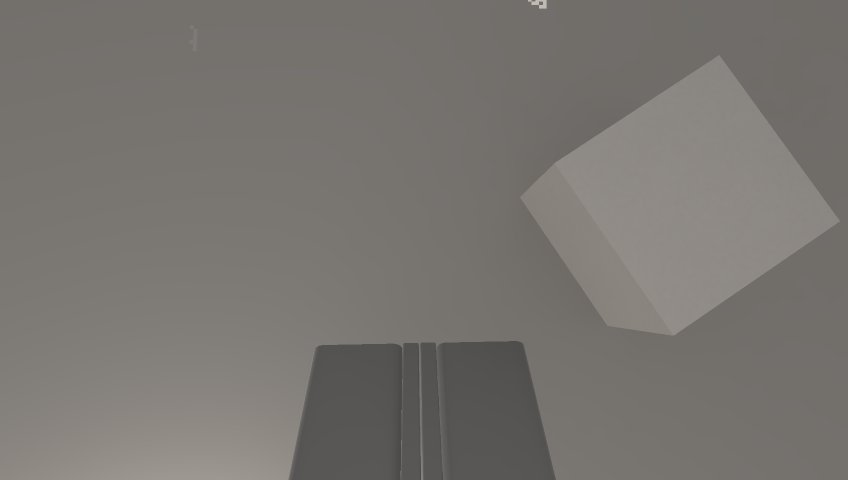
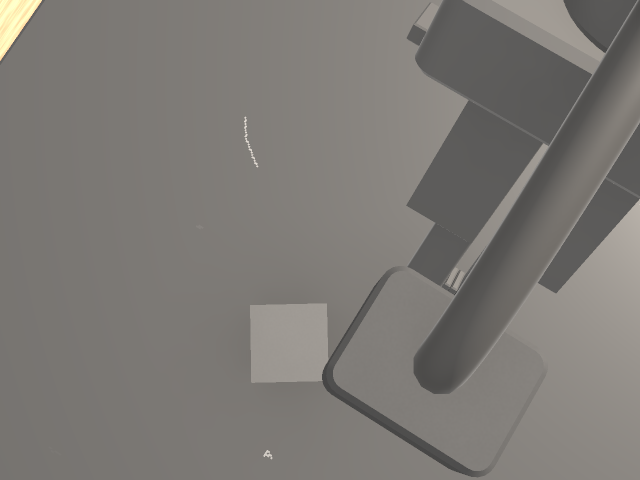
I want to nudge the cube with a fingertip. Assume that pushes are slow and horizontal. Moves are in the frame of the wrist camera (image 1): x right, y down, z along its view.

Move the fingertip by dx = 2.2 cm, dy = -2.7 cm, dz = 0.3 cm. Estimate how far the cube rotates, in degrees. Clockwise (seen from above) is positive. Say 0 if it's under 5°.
20

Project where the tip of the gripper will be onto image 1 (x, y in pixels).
(559, 192)

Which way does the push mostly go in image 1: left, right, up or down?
up

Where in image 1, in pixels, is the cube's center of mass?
(656, 207)
